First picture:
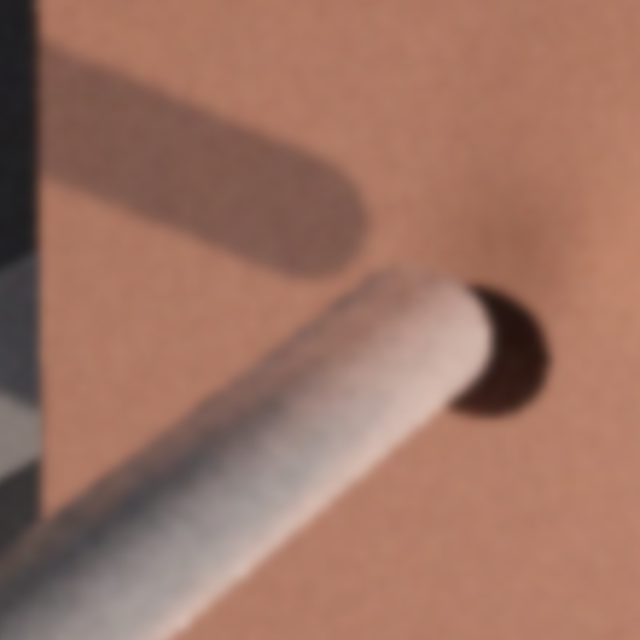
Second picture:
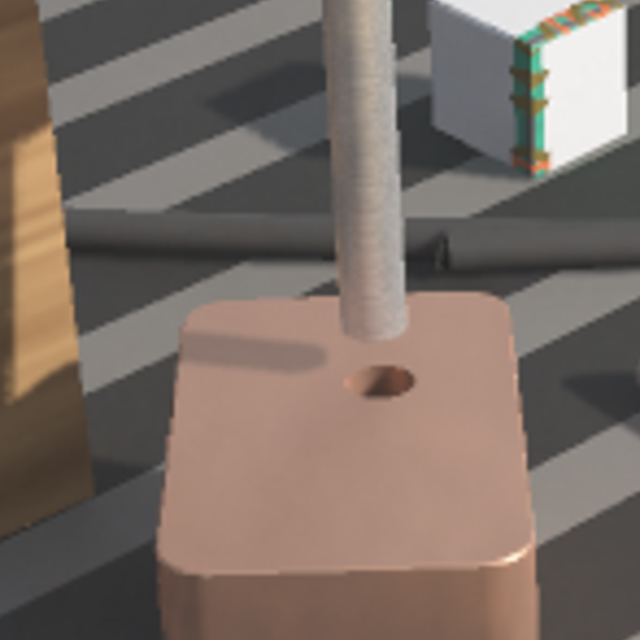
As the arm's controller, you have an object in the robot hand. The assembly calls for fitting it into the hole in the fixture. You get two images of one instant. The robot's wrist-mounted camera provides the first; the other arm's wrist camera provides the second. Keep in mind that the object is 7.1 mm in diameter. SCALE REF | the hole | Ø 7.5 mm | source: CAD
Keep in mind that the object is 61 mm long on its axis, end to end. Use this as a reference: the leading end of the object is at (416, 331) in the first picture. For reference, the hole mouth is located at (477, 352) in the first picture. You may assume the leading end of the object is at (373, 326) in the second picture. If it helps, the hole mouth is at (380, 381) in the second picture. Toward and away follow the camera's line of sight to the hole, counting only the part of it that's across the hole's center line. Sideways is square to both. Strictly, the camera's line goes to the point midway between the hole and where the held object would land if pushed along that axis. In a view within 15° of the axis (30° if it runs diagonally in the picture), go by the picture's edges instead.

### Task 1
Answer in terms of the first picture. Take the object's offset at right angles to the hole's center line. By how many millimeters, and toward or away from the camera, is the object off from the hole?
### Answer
2.3 mm toward the camera.
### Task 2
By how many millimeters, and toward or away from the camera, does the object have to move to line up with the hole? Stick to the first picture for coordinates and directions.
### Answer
2.3 mm away from the camera.
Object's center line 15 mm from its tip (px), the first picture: (228, 481)
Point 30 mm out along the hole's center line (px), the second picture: (366, 125)
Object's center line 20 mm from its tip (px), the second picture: (364, 157)
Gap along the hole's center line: 4.9 mm
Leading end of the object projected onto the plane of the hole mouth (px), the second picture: (376, 366)
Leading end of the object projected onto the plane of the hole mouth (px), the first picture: (470, 287)
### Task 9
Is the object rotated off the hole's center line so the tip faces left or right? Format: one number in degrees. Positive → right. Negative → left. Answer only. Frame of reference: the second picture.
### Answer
0
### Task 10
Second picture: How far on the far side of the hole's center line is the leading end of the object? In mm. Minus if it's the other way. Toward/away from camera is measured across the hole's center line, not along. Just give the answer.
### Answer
+3.6
